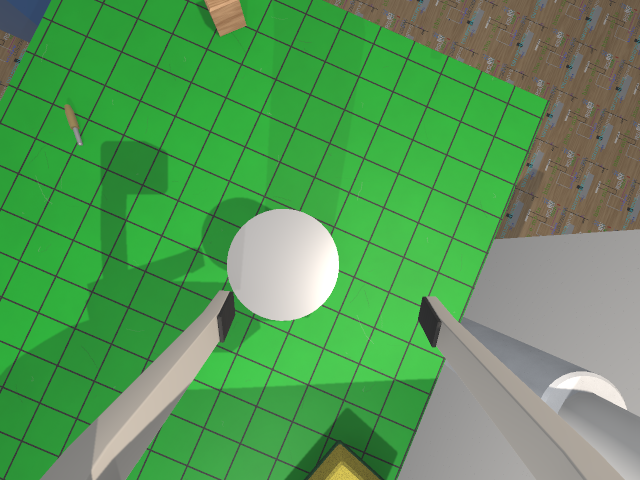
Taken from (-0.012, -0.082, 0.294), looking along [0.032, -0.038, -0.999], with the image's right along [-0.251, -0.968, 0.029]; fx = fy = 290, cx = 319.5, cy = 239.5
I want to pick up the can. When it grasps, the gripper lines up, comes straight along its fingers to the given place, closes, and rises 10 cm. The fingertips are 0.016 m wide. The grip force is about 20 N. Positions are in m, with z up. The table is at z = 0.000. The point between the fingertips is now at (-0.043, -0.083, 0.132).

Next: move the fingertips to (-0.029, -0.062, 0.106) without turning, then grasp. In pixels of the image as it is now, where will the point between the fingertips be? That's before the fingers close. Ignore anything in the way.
(287, 285)

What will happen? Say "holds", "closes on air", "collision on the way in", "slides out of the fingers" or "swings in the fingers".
holds

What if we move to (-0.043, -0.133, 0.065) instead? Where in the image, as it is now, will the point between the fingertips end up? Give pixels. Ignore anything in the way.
(383, 273)

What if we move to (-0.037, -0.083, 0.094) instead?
(322, 285)

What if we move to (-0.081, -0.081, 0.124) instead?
(338, 367)

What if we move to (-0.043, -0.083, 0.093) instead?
(324, 295)
